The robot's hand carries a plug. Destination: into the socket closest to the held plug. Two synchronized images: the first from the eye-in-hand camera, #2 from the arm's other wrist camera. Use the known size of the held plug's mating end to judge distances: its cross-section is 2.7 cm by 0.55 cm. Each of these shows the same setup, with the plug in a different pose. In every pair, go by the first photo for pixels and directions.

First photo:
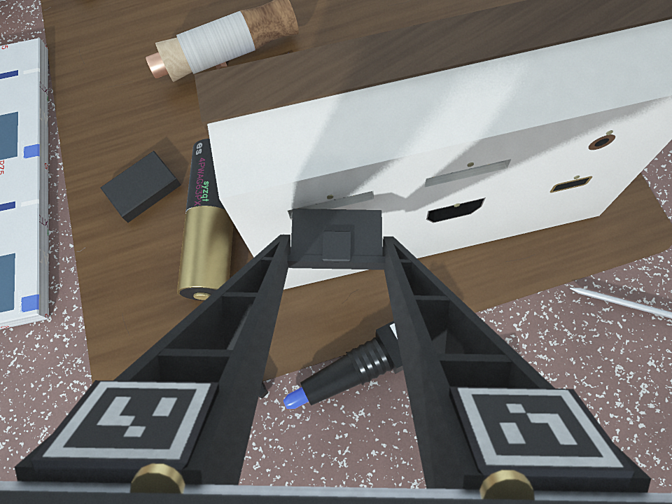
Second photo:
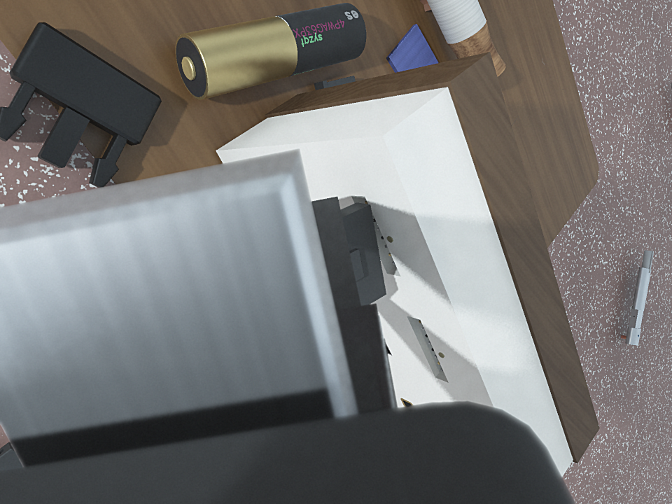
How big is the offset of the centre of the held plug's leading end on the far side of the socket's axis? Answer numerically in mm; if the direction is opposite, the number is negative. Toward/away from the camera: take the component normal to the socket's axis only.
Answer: -1.5

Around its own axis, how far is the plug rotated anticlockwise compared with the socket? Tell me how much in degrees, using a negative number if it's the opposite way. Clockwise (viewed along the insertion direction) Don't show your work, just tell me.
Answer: -4

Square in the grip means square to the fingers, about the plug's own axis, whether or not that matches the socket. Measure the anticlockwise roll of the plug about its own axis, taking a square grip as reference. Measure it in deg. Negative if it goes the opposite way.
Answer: 0

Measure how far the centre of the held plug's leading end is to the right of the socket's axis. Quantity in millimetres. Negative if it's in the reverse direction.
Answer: +1.2

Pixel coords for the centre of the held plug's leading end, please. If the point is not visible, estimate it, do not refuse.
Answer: (337, 212)

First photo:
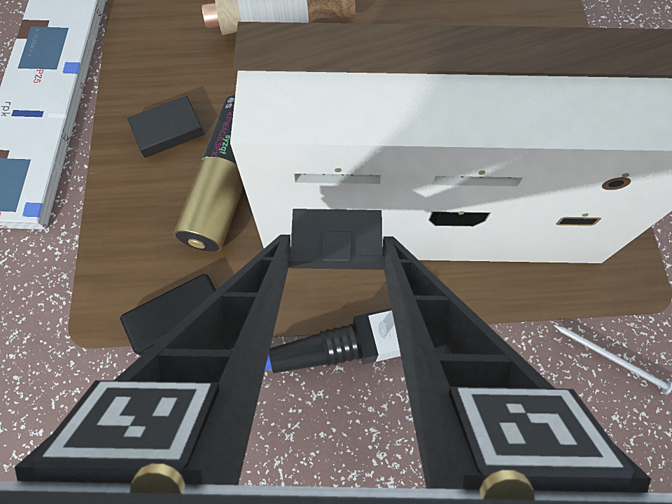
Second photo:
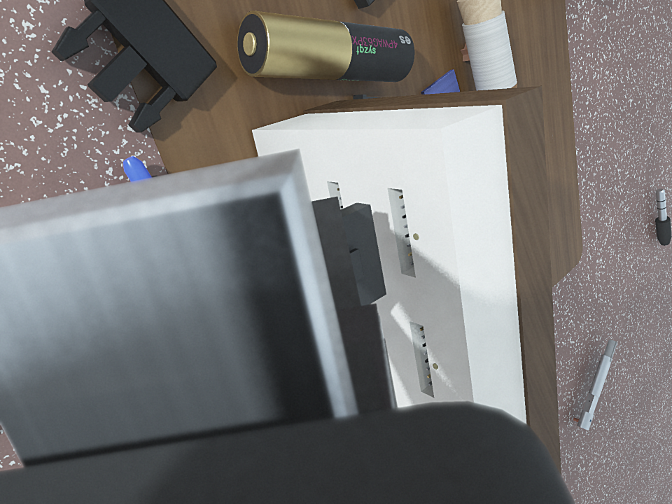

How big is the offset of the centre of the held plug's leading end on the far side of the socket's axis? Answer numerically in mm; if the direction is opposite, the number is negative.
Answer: 0.0

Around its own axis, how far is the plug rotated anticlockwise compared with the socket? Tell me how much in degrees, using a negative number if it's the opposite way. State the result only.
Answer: 0

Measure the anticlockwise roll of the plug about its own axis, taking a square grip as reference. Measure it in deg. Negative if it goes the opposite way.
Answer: 0

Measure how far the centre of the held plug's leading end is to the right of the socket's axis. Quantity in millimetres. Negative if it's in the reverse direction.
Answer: 0.0

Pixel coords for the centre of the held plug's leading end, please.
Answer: (337, 212)

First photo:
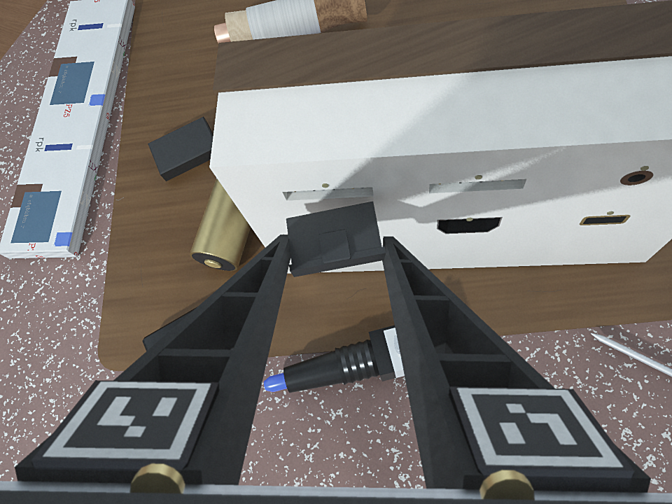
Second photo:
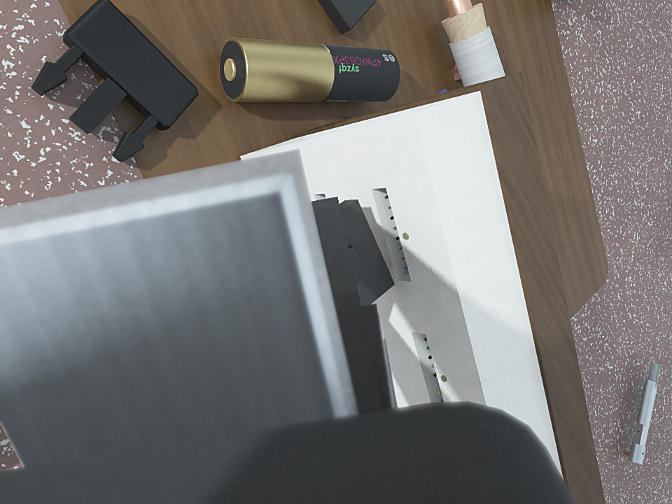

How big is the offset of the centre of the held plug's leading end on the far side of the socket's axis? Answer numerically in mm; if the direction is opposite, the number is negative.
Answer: +3.6

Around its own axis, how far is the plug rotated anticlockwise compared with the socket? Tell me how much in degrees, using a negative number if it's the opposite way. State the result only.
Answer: 0

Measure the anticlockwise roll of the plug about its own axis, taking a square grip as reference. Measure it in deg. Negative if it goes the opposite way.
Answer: +8

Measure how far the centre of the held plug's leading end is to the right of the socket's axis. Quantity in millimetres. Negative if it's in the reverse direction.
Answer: +0.8

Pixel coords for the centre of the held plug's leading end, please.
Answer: (330, 213)
